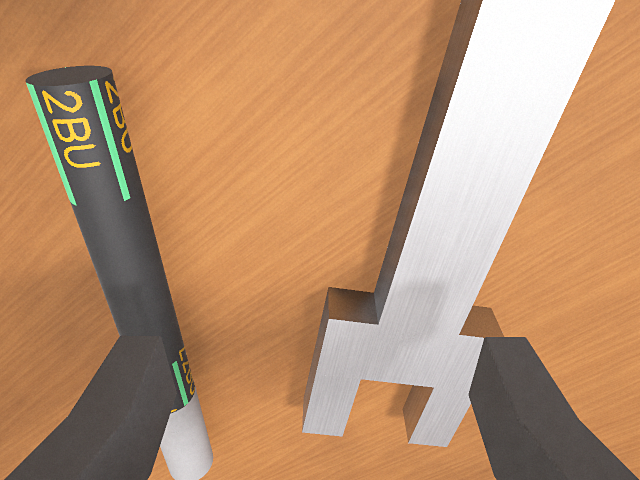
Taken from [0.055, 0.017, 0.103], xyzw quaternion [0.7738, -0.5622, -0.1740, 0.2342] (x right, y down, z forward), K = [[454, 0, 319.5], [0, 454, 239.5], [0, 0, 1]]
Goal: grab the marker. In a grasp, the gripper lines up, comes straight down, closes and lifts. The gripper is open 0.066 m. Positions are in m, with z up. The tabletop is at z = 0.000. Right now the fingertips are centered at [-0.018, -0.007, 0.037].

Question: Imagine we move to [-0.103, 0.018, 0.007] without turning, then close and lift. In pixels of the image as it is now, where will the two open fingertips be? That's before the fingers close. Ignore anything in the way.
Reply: [93, 435] and [276, 436]

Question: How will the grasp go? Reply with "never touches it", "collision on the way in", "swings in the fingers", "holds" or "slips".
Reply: holds
